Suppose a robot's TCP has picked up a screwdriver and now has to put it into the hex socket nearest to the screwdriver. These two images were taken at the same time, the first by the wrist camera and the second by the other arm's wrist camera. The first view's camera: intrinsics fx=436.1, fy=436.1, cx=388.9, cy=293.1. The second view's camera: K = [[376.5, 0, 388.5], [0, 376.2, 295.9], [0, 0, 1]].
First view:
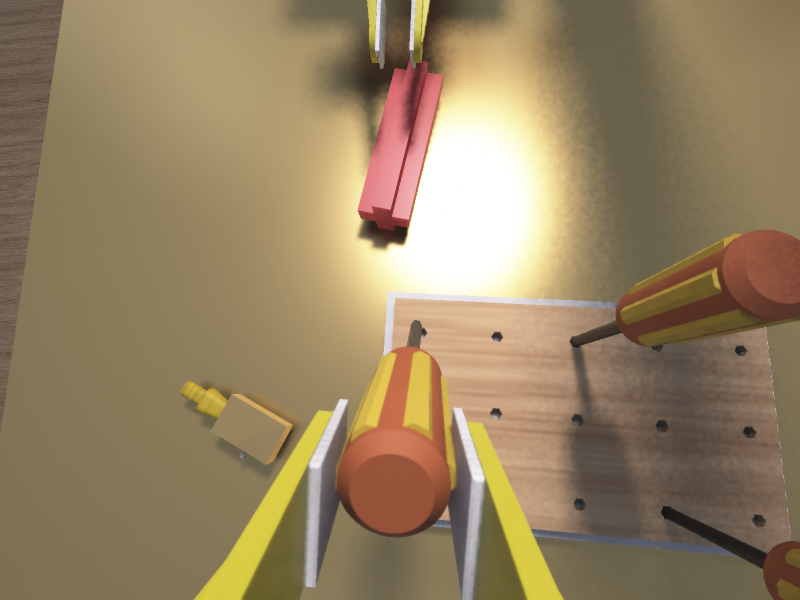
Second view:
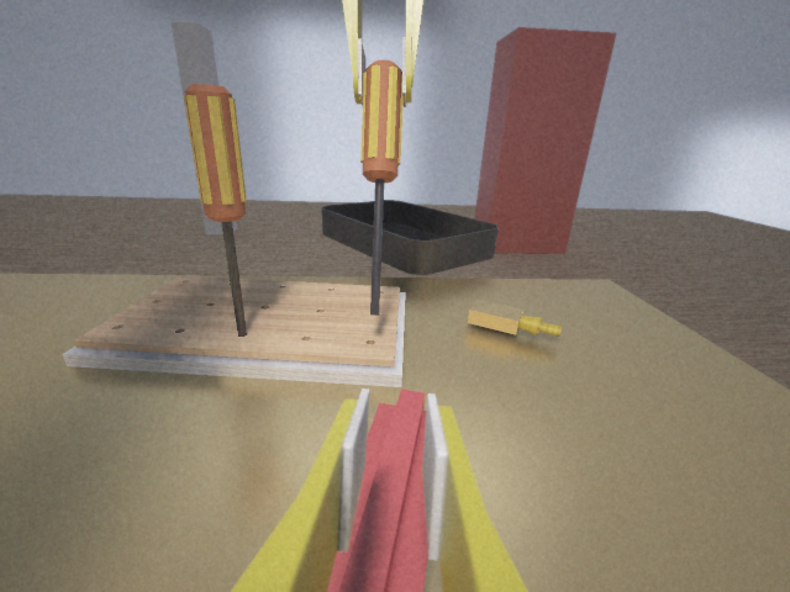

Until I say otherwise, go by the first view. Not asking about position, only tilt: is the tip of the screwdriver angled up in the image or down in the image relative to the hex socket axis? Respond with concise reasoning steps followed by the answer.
Tip at (416, 324)
50 mm back along its center line: (412, 351)
If it were straight, that would be at (413, 305)
The difference has a component of 44.4 px down in the image
At about 2.52 px/mm, that's 44.4 / 2.52 = 17.6 mm
Its upper end leans asin(17.6 / 50) = 21° that way, so its tip points up in the image
=> up
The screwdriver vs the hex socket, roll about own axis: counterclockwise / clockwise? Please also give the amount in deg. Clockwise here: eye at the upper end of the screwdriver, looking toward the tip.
clockwise, 1 degree
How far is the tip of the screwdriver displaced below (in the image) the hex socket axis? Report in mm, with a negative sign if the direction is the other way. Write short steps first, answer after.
Tip at (416, 324), hex socket at (421, 332)
Gap along the axis ≈ 19.7 mm
Pushed straight in, it lands at (417, 330)
Its miss has a component of 2.7 px up in the image
Scale that way ≈ 1.81 px/mm
Offset = 2.7 / 1.81 = 1.5 mm
=> -1.5
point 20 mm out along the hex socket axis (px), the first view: (420, 327)
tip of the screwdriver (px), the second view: (374, 314)
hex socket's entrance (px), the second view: (370, 341)
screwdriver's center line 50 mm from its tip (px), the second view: (377, 231)
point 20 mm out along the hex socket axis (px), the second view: (371, 313)
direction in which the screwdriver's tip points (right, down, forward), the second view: [-0.04, 1.00, 0.05]
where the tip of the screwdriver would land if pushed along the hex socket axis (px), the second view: (374, 343)
